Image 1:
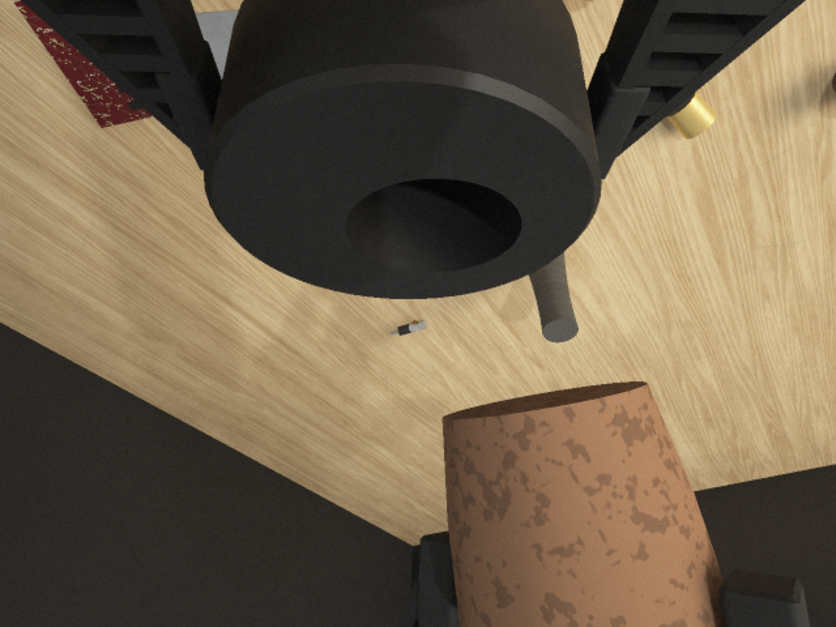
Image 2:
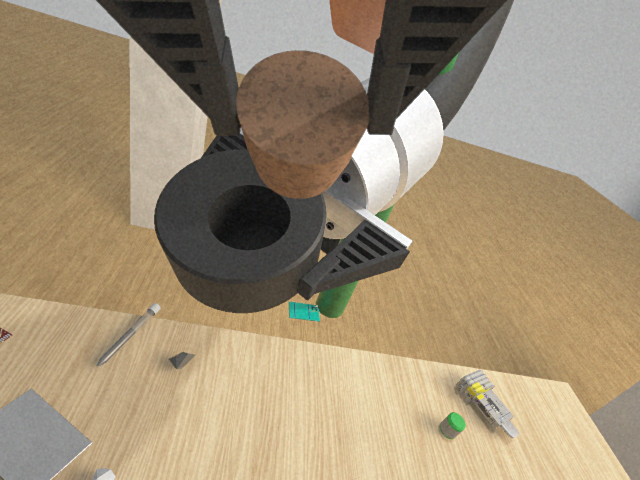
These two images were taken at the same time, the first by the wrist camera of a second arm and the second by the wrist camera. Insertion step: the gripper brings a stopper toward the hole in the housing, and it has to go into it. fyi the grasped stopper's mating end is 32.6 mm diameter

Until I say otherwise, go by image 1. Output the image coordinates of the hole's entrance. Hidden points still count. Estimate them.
(433, 233)

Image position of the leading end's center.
(539, 399)

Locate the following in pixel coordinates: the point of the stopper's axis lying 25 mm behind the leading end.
(580, 583)

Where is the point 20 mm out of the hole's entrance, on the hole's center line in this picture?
(434, 332)

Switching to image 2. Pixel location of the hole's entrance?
(249, 215)

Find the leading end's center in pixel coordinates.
(298, 158)

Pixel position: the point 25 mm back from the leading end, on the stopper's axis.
(303, 112)

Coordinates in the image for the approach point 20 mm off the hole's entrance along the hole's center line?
(246, 182)

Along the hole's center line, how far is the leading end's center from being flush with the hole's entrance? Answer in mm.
34 mm

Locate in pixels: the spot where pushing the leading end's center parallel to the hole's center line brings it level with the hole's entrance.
(294, 219)

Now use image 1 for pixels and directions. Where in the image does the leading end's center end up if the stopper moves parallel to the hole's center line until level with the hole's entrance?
(521, 201)

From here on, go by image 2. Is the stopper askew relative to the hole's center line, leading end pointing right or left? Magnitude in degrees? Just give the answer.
0°

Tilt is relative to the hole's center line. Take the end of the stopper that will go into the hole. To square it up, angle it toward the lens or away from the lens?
Toward the lens

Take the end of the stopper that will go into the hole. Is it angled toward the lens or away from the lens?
Away from the lens

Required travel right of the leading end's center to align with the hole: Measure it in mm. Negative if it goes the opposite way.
-18

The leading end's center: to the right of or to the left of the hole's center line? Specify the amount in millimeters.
right, 18 mm

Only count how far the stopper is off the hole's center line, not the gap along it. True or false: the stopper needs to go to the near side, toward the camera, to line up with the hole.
False

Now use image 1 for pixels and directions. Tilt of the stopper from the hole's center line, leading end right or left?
left

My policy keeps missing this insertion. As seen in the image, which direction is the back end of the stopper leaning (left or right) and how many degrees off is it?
Right, 9 degrees
